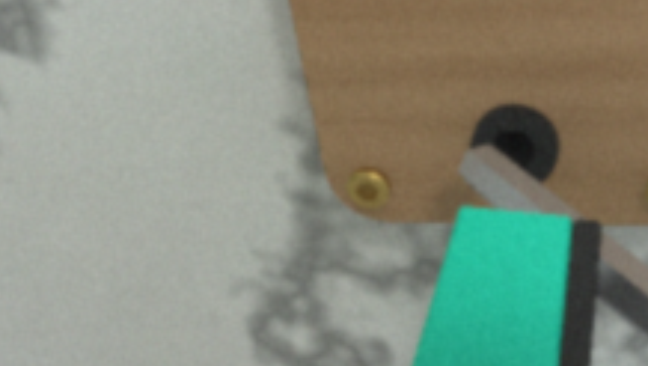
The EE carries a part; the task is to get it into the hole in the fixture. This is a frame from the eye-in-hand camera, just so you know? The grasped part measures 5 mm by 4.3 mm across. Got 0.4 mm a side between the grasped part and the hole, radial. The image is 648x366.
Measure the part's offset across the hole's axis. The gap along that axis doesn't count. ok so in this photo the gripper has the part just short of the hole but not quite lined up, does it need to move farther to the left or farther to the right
farther to the right

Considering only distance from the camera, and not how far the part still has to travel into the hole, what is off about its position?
It is too close to the camera

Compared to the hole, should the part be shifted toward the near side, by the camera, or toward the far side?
Toward the far side, 1 mm.

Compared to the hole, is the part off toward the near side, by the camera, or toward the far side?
Toward the near side, 1 mm.

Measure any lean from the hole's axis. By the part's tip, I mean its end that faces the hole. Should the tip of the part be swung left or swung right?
It should be swung right.

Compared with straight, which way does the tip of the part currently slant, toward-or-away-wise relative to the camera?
Away from the camera
